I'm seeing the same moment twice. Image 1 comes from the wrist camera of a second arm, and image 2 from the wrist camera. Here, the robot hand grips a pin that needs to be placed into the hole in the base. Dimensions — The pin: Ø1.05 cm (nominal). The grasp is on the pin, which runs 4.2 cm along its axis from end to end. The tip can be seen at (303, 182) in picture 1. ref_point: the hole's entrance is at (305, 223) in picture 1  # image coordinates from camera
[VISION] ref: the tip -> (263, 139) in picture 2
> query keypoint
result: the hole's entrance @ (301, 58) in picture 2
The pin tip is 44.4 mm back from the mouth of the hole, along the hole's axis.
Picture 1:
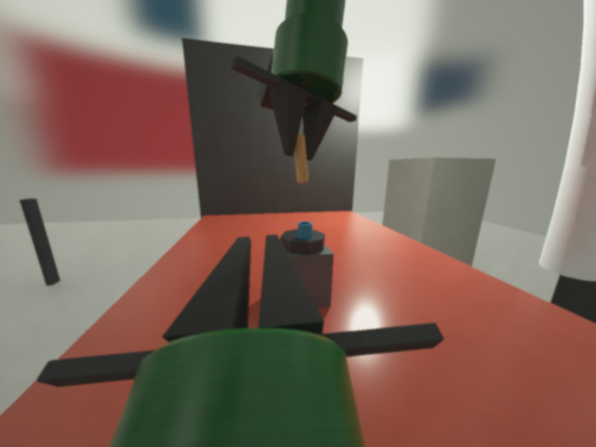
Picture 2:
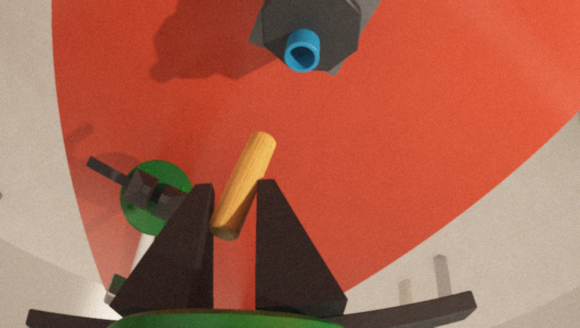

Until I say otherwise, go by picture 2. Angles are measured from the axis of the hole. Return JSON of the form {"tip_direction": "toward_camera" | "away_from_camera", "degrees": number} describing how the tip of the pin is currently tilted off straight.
{"tip_direction": "toward_camera", "degrees": 5.2}
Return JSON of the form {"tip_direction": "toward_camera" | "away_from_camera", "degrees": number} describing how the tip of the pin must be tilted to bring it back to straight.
{"tip_direction": "away_from_camera", "degrees": 5.2}
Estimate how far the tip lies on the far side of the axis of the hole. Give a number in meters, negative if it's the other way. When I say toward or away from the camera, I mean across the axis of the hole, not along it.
+0.0131
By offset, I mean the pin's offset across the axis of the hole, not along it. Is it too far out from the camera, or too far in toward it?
Too far out from the camera, 13.1 mm.
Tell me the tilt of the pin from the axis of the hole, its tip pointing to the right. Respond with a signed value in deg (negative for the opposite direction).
+9.8
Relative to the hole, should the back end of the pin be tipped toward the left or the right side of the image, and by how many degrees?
Toward the right side, 9.8 degrees
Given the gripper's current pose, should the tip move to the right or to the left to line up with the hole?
right
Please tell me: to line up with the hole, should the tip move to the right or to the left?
right
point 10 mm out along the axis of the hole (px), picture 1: (305, 213)
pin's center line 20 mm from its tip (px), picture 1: (300, 160)
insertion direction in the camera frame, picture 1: [-0.01, 0.97, 0.25]
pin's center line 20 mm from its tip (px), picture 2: (245, 180)
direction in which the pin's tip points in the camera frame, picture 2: [0.26, -0.75, 0.61]
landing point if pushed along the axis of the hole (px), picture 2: (277, 77)
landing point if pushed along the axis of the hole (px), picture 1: (302, 226)
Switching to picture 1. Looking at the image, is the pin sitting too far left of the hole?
Yes
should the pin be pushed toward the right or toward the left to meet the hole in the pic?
toward the right
